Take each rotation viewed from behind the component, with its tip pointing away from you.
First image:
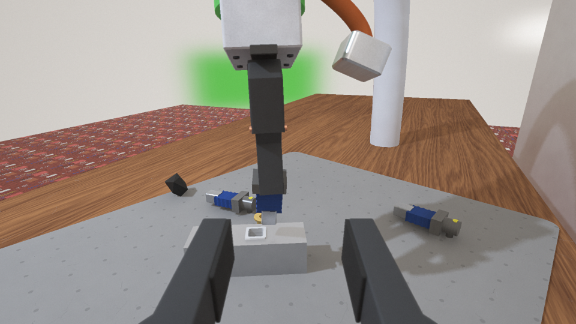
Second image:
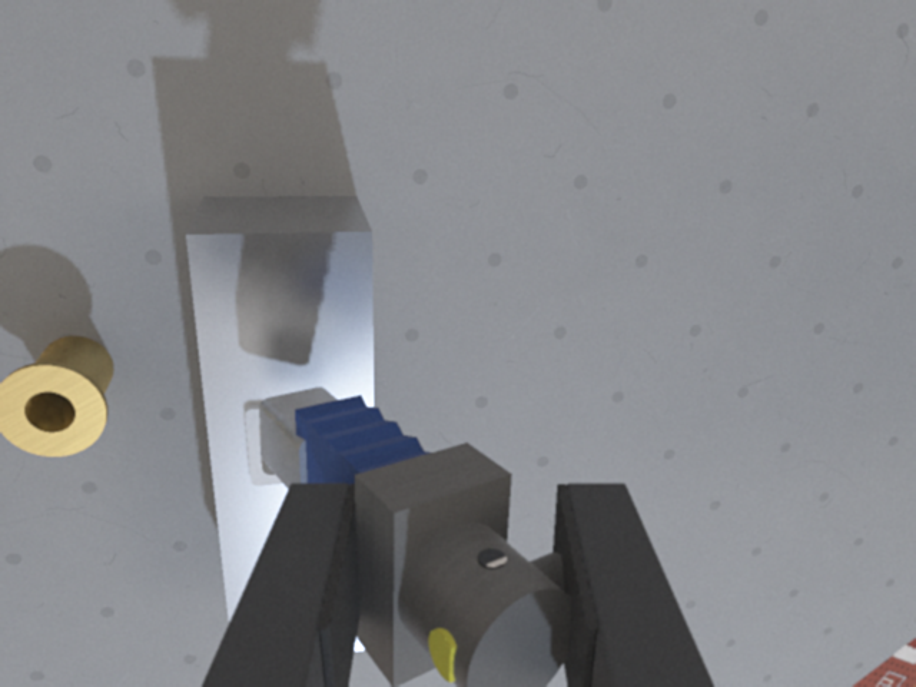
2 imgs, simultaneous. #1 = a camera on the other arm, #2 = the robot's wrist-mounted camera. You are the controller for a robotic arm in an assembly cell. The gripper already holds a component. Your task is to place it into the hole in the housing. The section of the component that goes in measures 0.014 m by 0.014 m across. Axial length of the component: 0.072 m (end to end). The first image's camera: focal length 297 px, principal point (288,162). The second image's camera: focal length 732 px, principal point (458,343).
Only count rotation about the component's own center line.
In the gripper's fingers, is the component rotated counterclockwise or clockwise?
clockwise
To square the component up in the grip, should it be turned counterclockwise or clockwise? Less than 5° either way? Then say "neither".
neither
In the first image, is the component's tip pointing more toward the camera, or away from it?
away
